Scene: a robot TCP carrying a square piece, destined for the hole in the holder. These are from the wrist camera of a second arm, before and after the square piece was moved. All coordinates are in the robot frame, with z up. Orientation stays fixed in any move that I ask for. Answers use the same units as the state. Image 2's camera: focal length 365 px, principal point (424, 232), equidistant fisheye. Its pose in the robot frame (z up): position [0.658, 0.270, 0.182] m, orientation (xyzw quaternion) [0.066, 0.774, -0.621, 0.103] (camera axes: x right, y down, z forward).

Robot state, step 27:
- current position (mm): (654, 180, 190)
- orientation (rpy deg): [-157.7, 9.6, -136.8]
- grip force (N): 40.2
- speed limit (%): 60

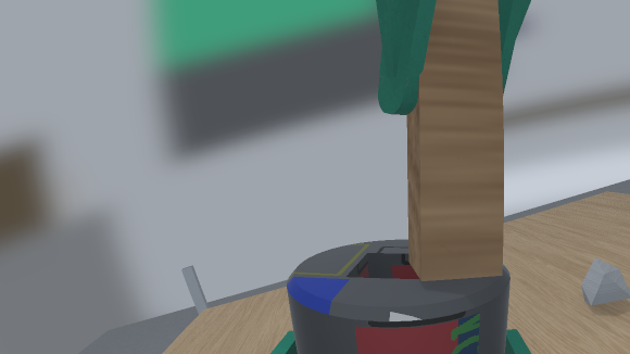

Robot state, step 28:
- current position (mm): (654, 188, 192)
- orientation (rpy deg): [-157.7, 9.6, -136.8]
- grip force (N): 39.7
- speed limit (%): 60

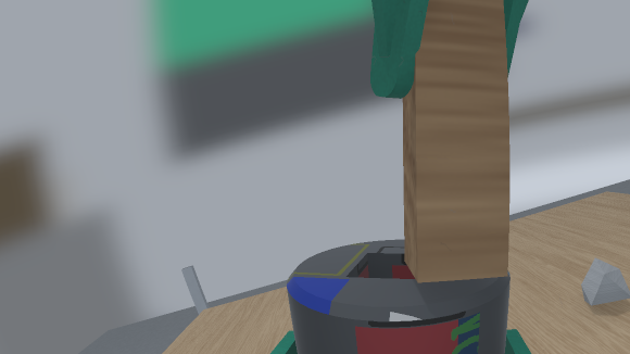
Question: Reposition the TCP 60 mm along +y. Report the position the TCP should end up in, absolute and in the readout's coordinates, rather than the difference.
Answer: (654, 248, 192)
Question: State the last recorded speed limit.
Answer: 60%
